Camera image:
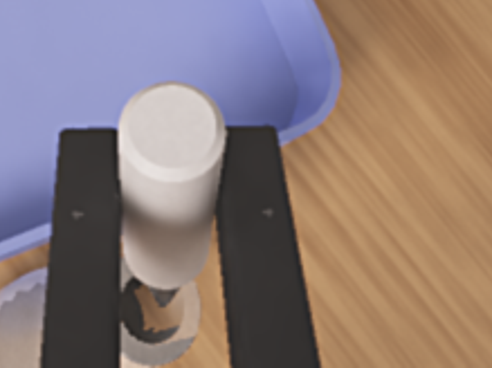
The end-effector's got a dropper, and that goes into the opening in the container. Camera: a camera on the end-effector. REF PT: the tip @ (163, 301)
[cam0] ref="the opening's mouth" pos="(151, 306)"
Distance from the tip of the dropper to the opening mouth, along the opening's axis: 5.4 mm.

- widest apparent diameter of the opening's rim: 75 px
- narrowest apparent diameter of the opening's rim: 65 px
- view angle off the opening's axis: 19°
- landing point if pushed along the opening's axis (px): (151, 305)
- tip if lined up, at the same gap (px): (163, 302)
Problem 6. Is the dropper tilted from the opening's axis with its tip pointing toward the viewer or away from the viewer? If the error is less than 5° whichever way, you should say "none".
away
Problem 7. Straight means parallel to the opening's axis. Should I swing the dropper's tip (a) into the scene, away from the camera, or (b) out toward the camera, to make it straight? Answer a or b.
b
